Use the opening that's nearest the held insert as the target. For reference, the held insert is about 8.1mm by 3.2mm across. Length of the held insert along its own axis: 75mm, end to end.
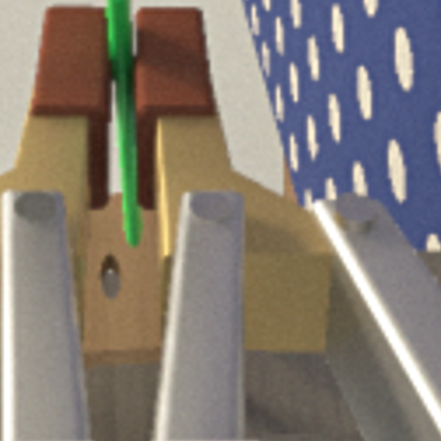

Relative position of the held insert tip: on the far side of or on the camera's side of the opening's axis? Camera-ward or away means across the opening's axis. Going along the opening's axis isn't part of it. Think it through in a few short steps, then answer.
Tip at (133, 224), opening at (110, 276)
Gap along the axis ≈ 14.7 mm
Pushed straight in, it lands at (135, 267)
Its miss has a component of 8.0 px away from the camera
Scale that way ≈ 5.22 px/mm
Offset = 8.0 / 5.22 = 1.5 mm
So: Far side

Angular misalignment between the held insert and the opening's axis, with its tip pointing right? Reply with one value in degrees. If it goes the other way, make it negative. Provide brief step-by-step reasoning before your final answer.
Tip at (133, 224)
50 mm back along its center line: (123, 76)
If it were straight, that would be at (126, 45)
The difference has a component of 4.9 px left
At about 6.91 px/mm, that's 4.9 / 6.91 = 0.7 mm
Its rear end leans asin(0.7 / 50) = 1° that way, so its tip points right
So: 1

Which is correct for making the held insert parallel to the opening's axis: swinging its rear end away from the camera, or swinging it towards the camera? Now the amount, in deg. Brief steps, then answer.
If it were straight, the held insert would be seen about 30° from end-on
It's seen about 24° from end-on
Its rear end leans 30 - 24 = 6° towards the camera, so its tip points away from the camera
So: 6° away

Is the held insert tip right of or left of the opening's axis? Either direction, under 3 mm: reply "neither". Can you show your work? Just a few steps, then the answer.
Tip at (133, 224), opening at (110, 276)
Gap along the axis ≈ 14.7 mm
Pushed straight in, it lands at (135, 267)
Its miss has a component of 25.1 px right
Scale that way ≈ 5.45 px/mm
Offset = 25.1 / 5.45 = 4.6 mm
So: Right

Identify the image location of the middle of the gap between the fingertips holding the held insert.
(123, 52)

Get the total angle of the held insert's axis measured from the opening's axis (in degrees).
6
